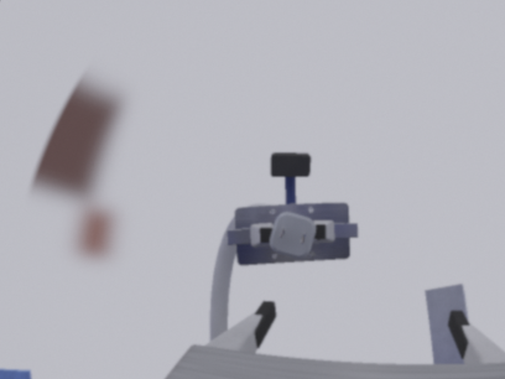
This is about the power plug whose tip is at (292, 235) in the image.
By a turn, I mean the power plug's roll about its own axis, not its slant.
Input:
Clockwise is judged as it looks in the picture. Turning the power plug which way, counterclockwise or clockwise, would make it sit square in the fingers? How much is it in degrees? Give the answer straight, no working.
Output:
counterclockwise, 19°
